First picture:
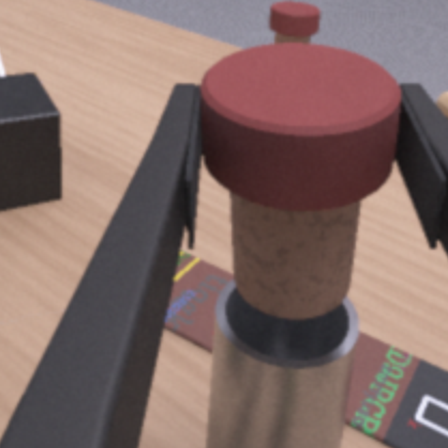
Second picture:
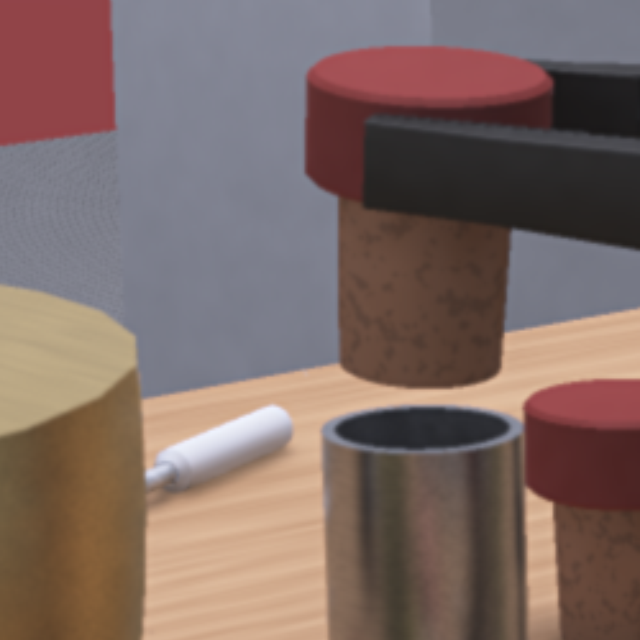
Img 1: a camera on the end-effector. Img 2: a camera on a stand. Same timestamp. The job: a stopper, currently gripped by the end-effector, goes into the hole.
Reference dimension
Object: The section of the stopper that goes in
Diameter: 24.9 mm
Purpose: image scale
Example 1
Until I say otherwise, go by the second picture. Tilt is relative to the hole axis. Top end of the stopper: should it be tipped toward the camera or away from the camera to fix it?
away
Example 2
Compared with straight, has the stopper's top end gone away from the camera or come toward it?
Toward
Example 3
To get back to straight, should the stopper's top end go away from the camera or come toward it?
Away
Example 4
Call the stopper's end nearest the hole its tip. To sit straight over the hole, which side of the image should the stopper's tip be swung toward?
Right
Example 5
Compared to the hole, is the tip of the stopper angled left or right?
Left.
